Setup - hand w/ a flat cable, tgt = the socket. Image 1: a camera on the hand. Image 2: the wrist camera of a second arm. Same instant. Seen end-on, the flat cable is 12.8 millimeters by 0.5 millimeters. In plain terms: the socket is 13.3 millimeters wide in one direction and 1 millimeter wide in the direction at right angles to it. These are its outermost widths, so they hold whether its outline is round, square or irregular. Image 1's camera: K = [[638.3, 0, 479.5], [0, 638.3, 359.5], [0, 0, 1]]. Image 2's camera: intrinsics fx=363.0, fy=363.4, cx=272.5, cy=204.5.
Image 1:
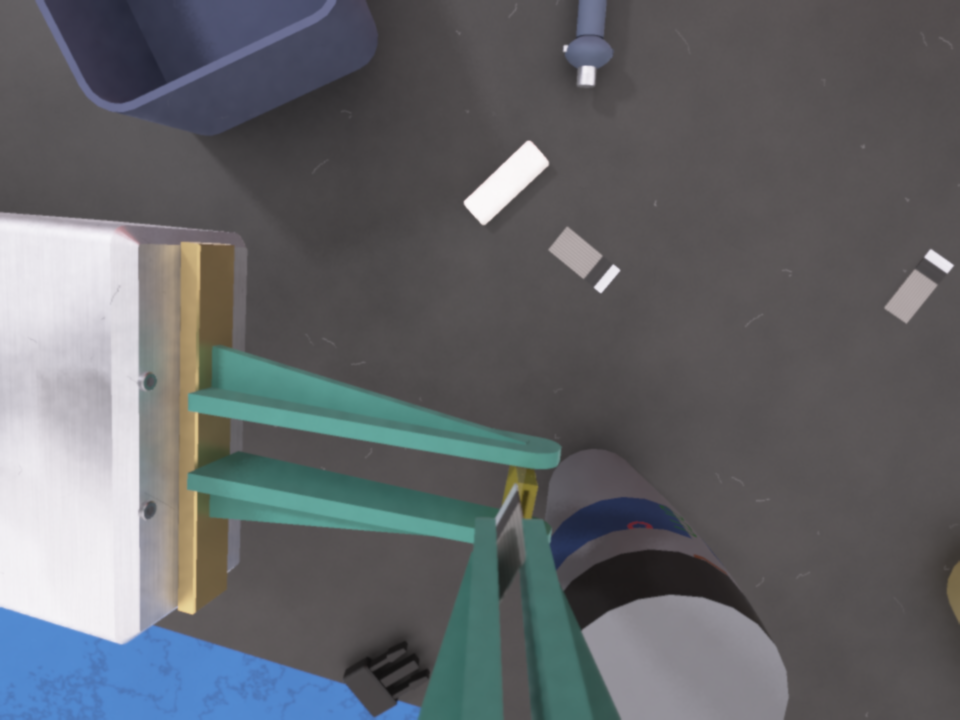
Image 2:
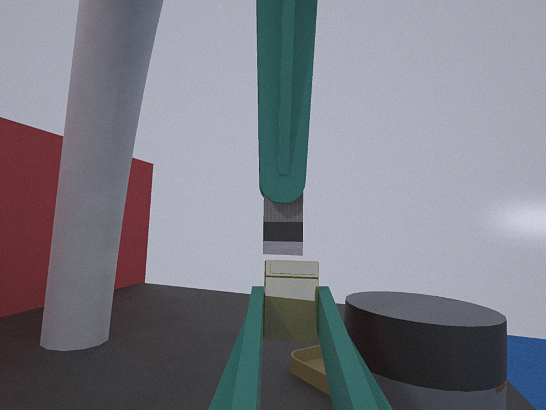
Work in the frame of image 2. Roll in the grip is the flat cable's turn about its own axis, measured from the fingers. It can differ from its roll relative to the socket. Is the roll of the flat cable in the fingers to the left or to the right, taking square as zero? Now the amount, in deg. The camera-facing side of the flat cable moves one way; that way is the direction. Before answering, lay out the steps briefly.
Across its tip, its midline runs from (263, 254) to (302, 255)
Square in the fingers, that would run from (261, 254) to (303, 255)
So it's rolled about 26° to the left
=> left, 26°

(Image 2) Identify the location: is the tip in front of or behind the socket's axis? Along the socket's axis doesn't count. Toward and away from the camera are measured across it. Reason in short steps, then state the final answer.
Image 2: tip at (282, 254), socket at (291, 261)
Image 1: tip at (502, 508), socket at (520, 519)
Let g be the gap along the axis, d the offset away from image 2's camera, and s the offset to the right in image 2
s ≈ -3.0 mm
In image 2 it looks 1.8 mm out along the axis: 1.0 g + 0.09 d = 1.8
In image 1 it looks -3.7 mm across the axis (right is positive): 0.97 d - 0.25 s = -3.7
Solving: g = 2.2 mm, d = -4.6 mm
=> in front

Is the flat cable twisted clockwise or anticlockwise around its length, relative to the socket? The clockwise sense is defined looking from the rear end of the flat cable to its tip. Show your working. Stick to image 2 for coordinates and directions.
Across its tip, its midline runs from (263, 254) to (302, 255)
Matched to the socket, that would run from (261, 254) to (303, 255)
So it's rolled about 17° clockwise
=> clockwise
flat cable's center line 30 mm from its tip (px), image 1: (510, 583)
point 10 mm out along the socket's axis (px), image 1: (523, 541)
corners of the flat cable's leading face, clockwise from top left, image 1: (515, 482), (517, 484), (489, 533), (487, 532)
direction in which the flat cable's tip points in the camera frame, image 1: [-0.01, -0.19, 0.98]
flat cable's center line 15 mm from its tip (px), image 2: (283, 205)
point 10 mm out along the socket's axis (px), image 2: (292, 229)
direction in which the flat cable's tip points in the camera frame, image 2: [-0.02, 1.00, -0.08]
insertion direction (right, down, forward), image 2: [-0.03, 1.00, -0.06]
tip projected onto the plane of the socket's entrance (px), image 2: (282, 262)
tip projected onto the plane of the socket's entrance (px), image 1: (501, 504)
